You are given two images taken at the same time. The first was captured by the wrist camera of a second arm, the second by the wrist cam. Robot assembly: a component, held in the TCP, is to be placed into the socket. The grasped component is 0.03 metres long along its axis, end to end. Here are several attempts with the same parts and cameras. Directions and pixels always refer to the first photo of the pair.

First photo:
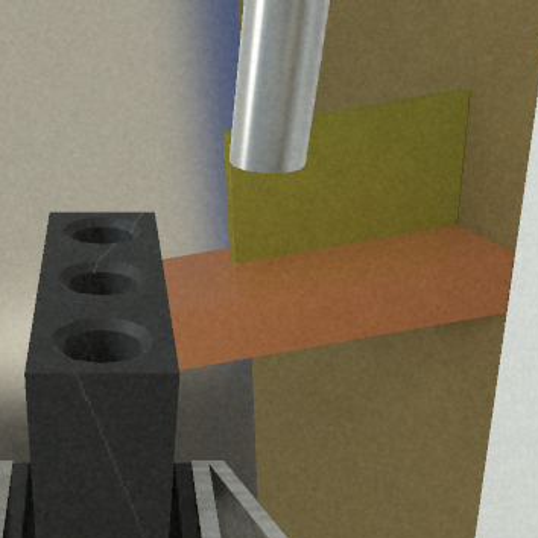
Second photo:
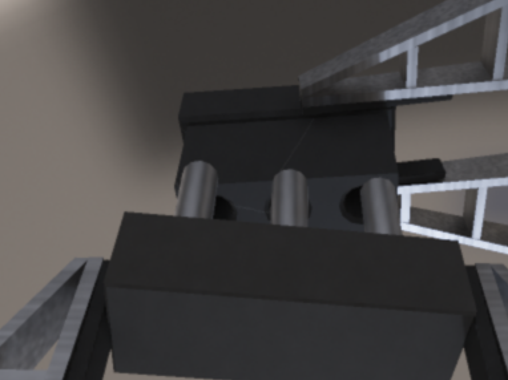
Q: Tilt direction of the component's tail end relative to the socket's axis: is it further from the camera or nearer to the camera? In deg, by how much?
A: 0 degrees

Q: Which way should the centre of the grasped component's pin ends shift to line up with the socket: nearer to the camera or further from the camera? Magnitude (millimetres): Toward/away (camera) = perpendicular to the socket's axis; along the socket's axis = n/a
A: Further, 0.2 mm
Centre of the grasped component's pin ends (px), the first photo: (270, 119)

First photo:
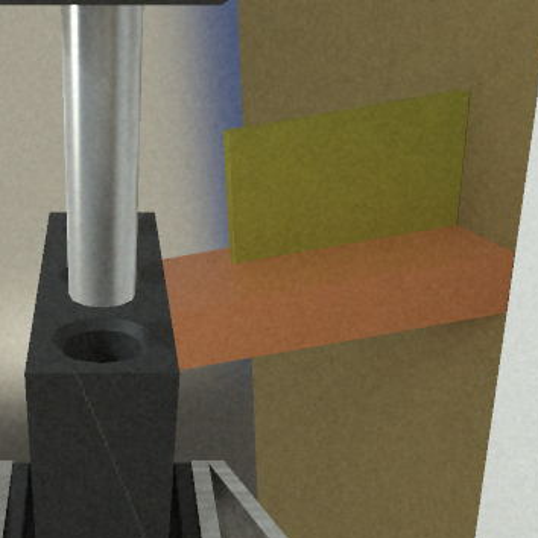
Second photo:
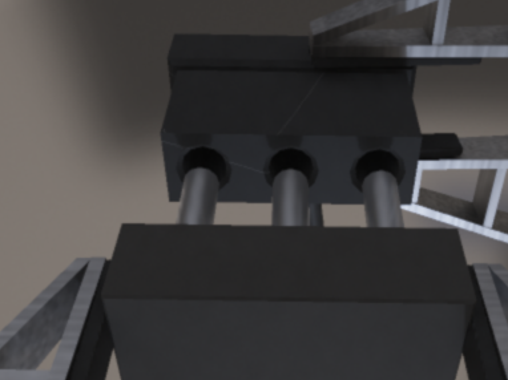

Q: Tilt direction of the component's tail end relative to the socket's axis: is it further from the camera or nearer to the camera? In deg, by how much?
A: 0 degrees

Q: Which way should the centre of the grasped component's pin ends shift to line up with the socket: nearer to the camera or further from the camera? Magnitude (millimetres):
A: 0.0 mm
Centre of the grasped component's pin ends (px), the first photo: (102, 236)

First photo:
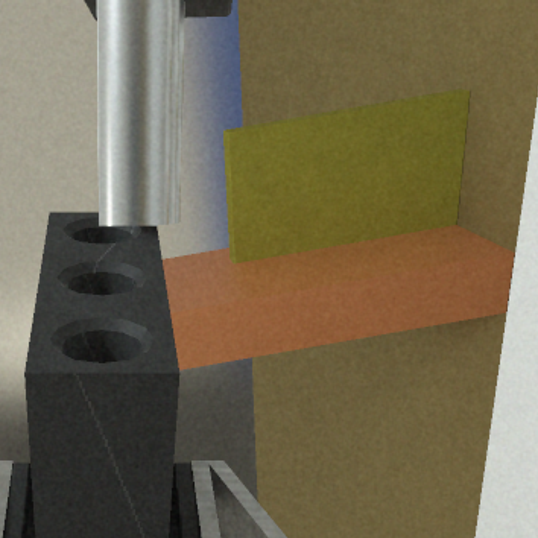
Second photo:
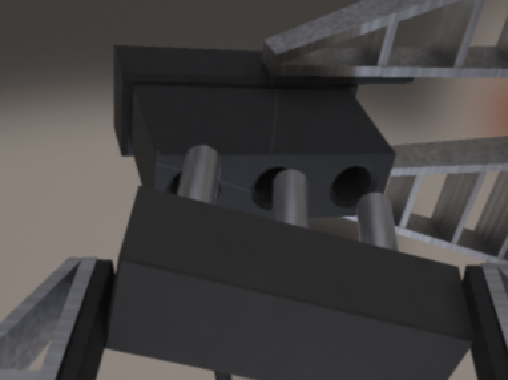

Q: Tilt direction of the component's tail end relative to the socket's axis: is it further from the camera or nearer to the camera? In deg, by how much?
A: Further, 18 degrees
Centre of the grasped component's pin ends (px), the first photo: (145, 224)

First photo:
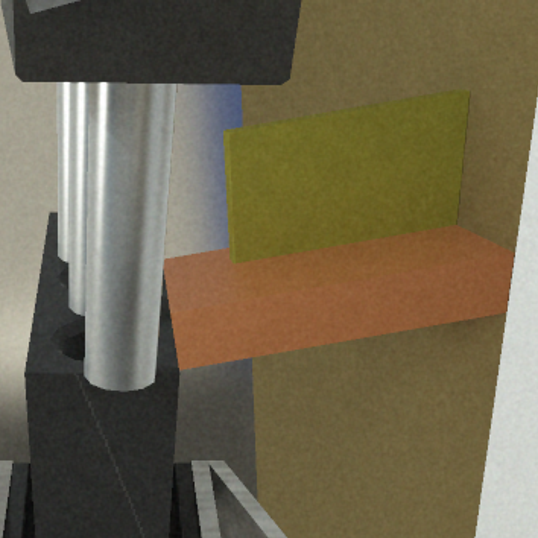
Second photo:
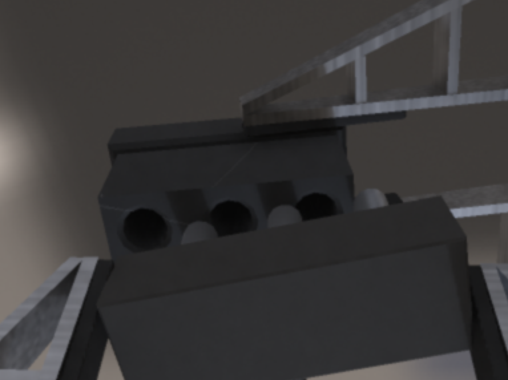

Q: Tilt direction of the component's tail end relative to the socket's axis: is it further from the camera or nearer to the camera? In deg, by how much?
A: Further, 2 degrees

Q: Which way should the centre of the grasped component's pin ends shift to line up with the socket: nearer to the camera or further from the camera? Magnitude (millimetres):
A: Further, 7.5 mm
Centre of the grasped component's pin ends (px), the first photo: (99, 306)

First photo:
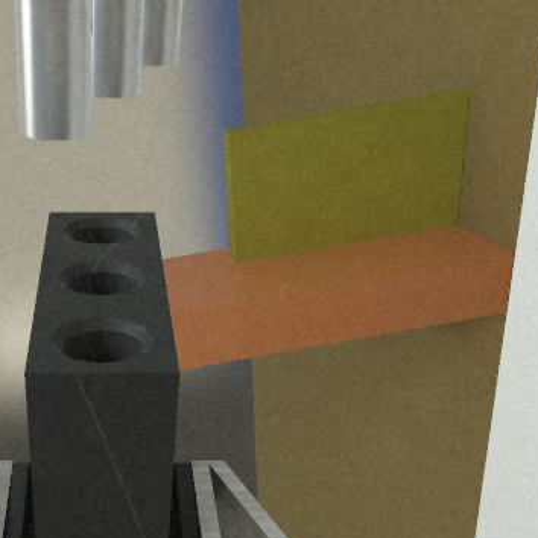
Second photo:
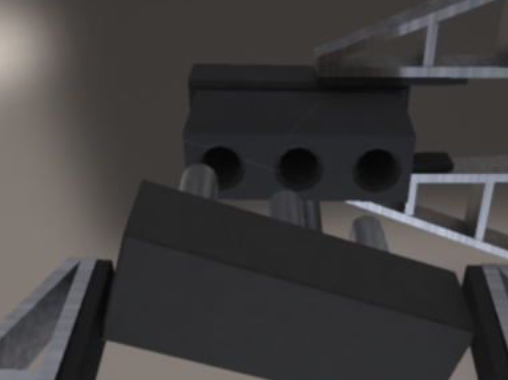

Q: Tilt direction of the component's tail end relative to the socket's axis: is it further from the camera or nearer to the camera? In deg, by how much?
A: Nearer, 2 degrees

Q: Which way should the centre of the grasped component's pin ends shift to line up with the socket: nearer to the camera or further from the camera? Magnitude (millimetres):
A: Nearer, 1.9 mm
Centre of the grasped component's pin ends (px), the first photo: (110, 90)
